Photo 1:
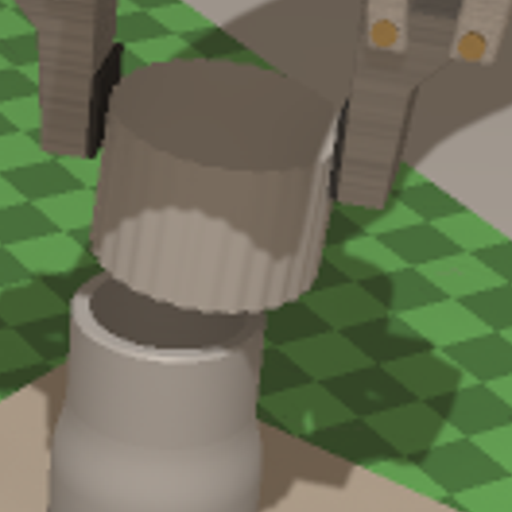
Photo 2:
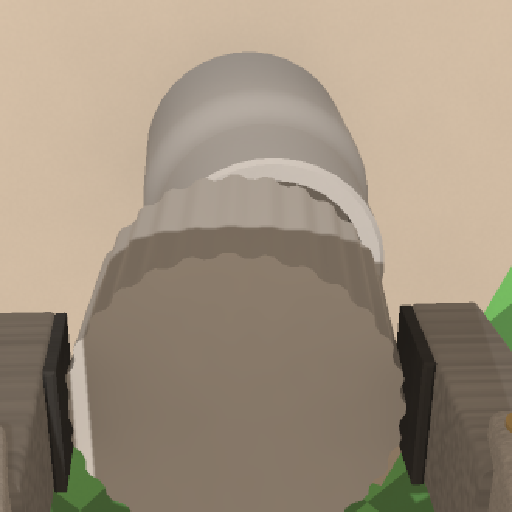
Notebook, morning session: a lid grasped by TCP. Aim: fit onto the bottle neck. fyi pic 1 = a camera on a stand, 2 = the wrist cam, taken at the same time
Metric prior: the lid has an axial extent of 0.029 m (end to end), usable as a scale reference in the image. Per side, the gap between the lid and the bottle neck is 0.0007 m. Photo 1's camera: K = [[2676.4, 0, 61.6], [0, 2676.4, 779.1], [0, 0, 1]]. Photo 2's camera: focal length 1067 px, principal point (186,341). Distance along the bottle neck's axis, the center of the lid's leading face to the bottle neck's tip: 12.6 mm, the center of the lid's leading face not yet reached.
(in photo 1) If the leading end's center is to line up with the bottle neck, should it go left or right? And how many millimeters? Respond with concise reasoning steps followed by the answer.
Leading end at (204,252), bottle neck at (168,308)
Gap along the axis ≈ 12.6 mm
Pushed straight on, it lands at (198,310)
Its miss has a component of 29.9 px right
Scale that way ≈ 5.23 px/mm
Offset = 29.9 / 5.23 = 5.7 mm
Answer: left, 5.7 mm
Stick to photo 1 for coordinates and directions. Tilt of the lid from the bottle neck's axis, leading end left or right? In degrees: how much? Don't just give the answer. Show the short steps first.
Leading end at (204,252)
20 mm back along its center line: (220,156)
If it were straight, that would be at (212,154)
The difference has a component of 8.2 px right
At about 5.46 px/mm, that's 8.2 / 5.46 = 1.5 mm
Its back end leans asin(1.5 / 20) = 4° that way, so its leading end points left
Answer: left, 4 degrees
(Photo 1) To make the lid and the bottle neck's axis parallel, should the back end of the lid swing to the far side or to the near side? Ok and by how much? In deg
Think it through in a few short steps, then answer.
If it were straight, the lid would be seen about 61° from end-on
It's seen about 61° from end-on
Its back end leans 61 - 61 = 0°
Answer: 0 degrees
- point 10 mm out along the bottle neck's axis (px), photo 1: (172,261)
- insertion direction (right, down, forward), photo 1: [-0.05, 0.77, 0.64]
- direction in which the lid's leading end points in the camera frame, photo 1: [-0.12, 0.75, 0.65]
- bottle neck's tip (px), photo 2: (269,271)
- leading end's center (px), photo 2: (238,312)
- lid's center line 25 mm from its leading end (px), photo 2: (234,396)
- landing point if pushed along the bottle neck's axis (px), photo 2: (234,278)
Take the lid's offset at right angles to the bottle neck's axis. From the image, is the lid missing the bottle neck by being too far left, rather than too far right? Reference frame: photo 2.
Yes
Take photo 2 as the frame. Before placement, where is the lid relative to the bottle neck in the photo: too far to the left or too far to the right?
It's too far to the left.
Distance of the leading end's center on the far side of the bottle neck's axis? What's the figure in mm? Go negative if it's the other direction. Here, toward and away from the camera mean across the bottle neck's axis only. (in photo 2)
0.3
